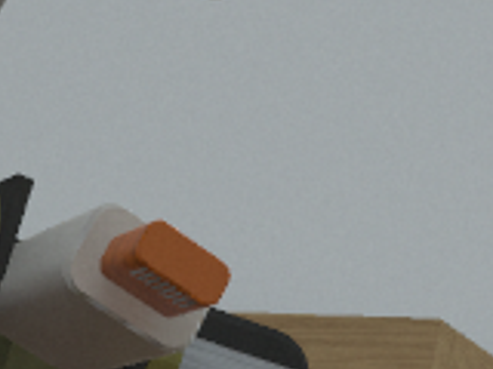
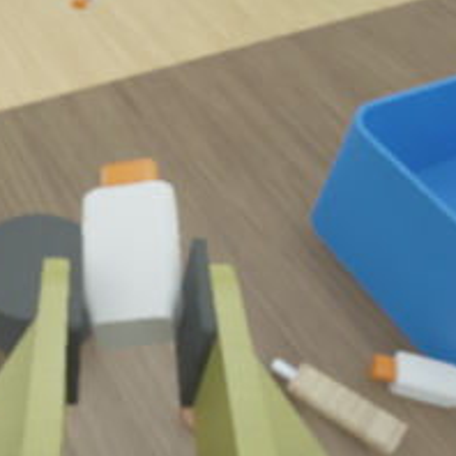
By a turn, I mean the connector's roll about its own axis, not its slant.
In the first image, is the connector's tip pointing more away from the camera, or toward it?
Toward

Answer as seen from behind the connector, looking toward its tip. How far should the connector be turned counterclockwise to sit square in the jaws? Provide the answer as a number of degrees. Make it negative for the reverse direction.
-14

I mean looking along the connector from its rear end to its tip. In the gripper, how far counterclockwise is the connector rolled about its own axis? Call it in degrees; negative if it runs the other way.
14

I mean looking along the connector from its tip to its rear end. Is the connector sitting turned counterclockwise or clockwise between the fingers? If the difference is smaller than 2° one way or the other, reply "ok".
Clockwise

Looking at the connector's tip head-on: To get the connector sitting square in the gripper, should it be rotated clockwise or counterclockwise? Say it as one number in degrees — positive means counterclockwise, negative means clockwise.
14
